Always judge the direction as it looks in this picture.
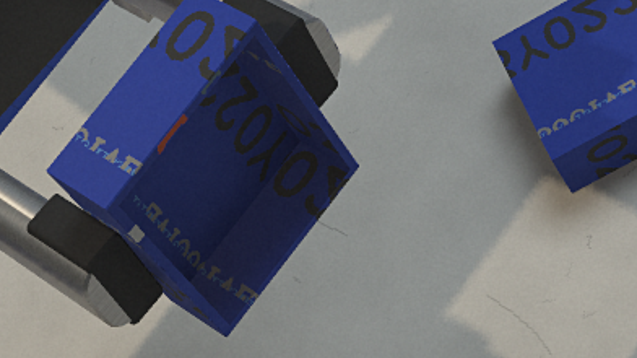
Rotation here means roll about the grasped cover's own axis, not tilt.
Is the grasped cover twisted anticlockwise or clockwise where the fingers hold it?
anticlockwise
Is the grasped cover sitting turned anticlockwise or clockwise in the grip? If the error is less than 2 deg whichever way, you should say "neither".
anticlockwise
